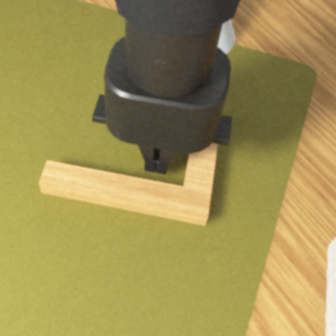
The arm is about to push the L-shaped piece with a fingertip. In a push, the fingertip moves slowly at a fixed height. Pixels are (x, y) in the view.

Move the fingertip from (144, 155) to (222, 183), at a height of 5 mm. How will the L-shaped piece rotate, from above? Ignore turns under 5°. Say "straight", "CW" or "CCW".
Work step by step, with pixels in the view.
In the view, it goes mostly right.
The center of mass is at (154, 176).
The push's line passes above the center of mass.
Pushing right, above the center of mass, turns it clockwise.
Answer: CW
